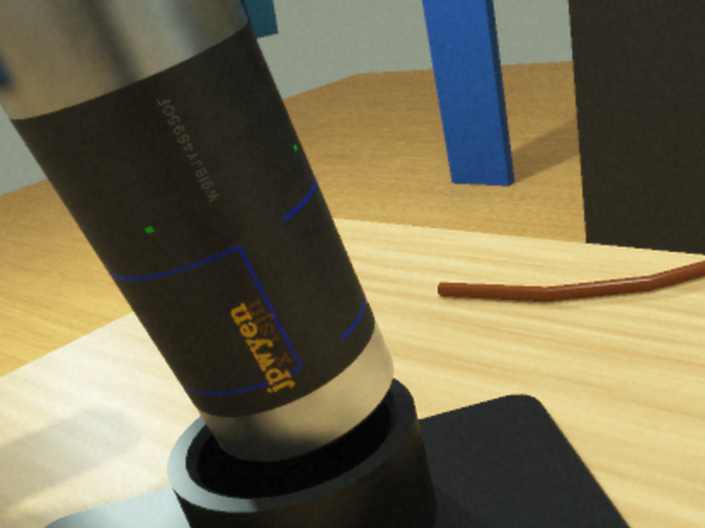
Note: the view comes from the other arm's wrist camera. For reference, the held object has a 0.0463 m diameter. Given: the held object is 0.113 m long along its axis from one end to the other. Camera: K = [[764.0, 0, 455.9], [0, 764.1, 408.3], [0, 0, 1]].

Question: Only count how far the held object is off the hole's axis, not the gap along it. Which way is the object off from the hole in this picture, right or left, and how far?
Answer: Right, 5.6 mm

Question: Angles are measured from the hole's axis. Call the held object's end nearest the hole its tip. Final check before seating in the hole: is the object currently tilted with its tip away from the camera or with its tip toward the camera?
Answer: It is tilted with its tip 3° away from the camera.

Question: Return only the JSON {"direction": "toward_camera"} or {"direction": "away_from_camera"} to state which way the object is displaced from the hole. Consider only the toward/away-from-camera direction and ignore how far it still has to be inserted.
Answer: {"direction": "away_from_camera"}

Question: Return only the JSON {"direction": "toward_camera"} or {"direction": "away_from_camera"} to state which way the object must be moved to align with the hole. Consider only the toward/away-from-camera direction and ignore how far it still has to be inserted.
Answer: {"direction": "toward_camera"}

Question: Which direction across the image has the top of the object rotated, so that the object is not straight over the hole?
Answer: Left
